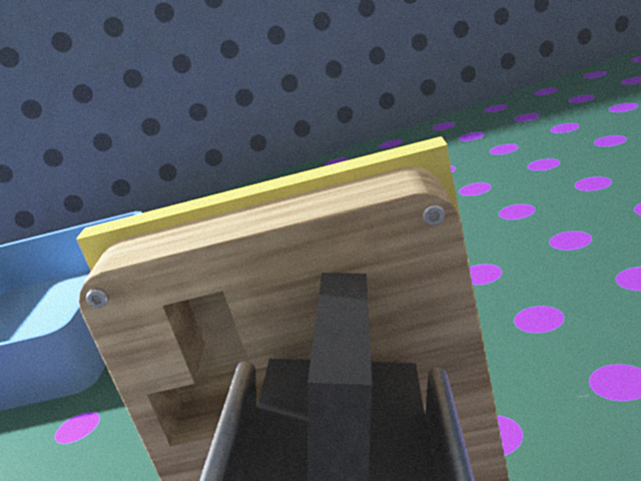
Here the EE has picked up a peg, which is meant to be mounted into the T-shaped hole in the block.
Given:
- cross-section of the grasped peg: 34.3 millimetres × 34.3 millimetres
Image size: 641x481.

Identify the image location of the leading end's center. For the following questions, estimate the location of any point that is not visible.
x=342, y=341
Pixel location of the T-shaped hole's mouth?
x=219, y=367
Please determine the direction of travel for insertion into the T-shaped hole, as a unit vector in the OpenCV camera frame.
[-0.02, -0.40, 0.92]
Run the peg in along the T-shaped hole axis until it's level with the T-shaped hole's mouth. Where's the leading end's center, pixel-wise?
x=342, y=337
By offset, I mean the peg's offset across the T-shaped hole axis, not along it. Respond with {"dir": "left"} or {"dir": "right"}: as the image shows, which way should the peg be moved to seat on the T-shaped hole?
{"dir": "left"}
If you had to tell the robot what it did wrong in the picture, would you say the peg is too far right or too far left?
I'd say it's too far right.
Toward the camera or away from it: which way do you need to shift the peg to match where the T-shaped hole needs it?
Away
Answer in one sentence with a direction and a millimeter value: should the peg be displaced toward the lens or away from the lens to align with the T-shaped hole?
It should be displaced 10.3 mm away from the lens.
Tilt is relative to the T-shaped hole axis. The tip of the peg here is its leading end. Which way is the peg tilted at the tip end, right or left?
Right
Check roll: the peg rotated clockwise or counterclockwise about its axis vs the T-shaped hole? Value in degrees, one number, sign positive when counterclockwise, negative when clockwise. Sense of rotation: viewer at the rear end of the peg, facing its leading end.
-15
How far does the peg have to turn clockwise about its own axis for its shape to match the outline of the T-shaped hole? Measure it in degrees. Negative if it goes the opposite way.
-15
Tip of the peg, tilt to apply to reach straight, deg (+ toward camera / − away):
4°
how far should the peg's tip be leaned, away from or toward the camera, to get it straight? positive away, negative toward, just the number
-4°
